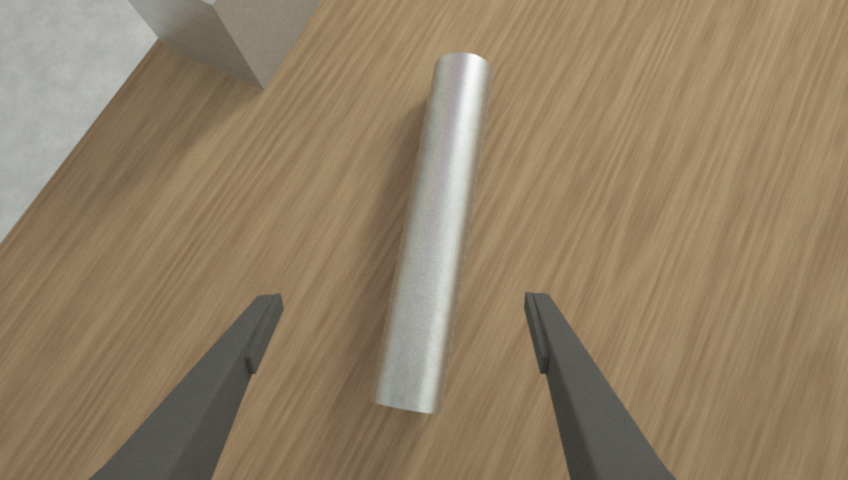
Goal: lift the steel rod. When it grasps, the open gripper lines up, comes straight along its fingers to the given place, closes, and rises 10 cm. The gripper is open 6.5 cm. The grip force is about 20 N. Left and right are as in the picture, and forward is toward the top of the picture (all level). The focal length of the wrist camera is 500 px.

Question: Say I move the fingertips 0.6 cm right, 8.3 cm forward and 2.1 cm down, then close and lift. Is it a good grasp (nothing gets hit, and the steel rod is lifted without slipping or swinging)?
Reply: No.
